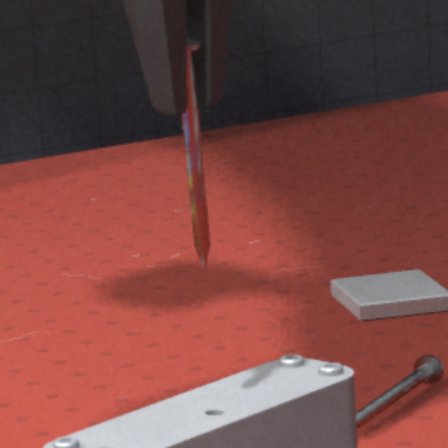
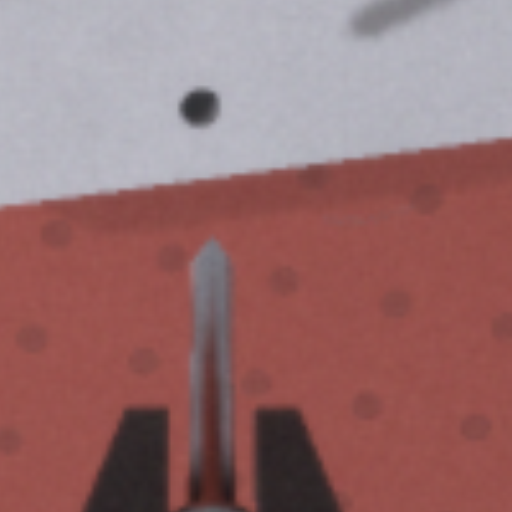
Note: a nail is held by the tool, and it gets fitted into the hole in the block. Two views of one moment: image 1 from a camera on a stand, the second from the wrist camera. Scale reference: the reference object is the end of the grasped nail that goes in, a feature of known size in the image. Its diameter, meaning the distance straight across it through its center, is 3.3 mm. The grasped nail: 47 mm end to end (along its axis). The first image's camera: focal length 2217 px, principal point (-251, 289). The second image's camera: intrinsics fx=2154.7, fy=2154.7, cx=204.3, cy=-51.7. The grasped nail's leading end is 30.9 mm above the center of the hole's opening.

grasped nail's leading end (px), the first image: (204, 268)
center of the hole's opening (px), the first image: (215, 411)
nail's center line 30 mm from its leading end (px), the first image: (191, 125)
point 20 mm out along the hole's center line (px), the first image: (209, 319)
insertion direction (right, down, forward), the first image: [0.11, 0.96, 0.24]
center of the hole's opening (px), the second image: (201, 108)
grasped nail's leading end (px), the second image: (212, 240)
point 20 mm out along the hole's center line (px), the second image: (212, 186)
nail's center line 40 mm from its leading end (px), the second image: (212, 498)
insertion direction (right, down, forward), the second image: [-0.05, -0.28, 0.96]
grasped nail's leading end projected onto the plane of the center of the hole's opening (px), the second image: (196, 111)
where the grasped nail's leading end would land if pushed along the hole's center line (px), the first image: (214, 412)
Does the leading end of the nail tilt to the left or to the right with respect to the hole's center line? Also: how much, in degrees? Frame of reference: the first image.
right, 1°
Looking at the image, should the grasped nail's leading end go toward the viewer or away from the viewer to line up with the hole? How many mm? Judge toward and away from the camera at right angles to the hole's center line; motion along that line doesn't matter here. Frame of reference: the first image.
away, 1 mm
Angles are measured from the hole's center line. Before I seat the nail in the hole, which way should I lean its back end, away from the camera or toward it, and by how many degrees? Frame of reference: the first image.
Away from the camera, by 3 degrees.
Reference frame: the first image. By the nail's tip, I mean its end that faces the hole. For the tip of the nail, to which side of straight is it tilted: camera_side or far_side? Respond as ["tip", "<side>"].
["tip", "far_side"]
